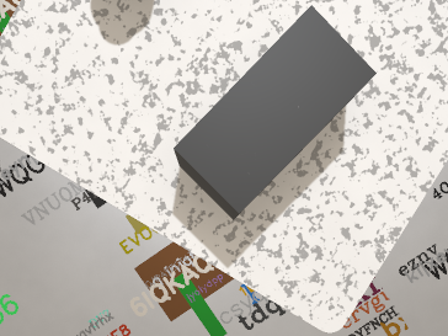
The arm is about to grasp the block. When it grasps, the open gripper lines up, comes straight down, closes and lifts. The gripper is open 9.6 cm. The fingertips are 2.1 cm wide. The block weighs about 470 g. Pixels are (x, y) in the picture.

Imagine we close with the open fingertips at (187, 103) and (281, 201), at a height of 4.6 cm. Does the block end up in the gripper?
Yes.
